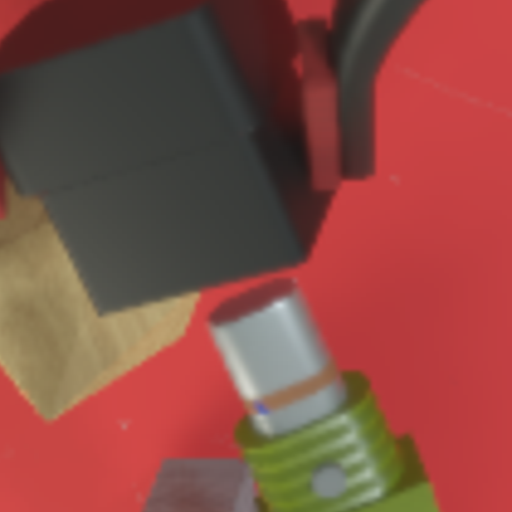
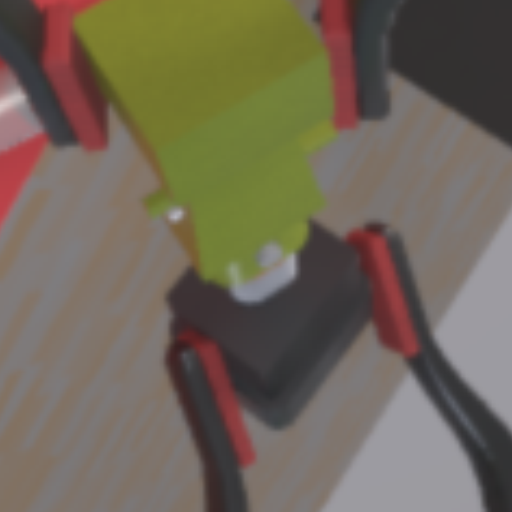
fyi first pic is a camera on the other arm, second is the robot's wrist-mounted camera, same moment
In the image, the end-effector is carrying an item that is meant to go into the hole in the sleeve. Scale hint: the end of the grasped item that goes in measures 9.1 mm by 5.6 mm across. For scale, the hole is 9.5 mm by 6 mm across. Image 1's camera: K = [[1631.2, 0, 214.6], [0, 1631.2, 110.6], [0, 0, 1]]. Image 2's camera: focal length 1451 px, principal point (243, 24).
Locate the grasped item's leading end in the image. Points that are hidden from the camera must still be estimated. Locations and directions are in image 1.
(251, 301)
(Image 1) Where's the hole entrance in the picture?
(221, 242)
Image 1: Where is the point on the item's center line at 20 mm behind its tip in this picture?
(334, 479)
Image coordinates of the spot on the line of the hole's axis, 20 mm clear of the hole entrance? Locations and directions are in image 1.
(305, 422)
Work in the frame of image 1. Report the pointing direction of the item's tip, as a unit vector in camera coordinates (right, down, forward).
[-0.39, -0.87, -0.31]
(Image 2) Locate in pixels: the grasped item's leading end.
(262, 274)
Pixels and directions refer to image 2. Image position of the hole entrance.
(261, 275)
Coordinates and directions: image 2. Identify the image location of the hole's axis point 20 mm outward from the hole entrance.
(245, 219)
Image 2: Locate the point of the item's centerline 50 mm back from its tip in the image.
(214, 101)
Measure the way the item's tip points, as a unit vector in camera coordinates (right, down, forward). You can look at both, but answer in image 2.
[0.10, 0.49, 0.87]
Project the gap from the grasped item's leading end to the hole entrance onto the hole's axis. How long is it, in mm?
6 mm
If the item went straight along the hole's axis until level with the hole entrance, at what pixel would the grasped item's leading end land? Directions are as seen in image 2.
(266, 289)
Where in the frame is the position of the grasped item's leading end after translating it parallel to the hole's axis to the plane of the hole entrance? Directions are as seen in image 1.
(227, 249)
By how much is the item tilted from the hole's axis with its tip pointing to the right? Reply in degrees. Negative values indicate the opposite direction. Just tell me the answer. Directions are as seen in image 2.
0
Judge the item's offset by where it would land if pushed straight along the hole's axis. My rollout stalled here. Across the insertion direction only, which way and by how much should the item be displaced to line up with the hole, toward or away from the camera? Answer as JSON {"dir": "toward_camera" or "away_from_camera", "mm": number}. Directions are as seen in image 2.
{"dir": "away_from_camera", "mm": 2}
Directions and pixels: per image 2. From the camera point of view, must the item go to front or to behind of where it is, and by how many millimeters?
To behind, 2 mm
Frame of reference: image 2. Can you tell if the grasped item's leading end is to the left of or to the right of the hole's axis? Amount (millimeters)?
0 mm
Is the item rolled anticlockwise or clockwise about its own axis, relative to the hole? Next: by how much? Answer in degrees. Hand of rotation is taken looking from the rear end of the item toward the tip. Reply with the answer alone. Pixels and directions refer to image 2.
Clockwise, 20°
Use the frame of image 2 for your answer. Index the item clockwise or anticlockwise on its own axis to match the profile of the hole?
Anticlockwise
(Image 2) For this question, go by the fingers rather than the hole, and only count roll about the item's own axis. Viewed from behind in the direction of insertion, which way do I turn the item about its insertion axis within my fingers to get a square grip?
Clockwise
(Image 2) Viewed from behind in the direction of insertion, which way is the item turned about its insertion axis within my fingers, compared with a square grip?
Anticlockwise
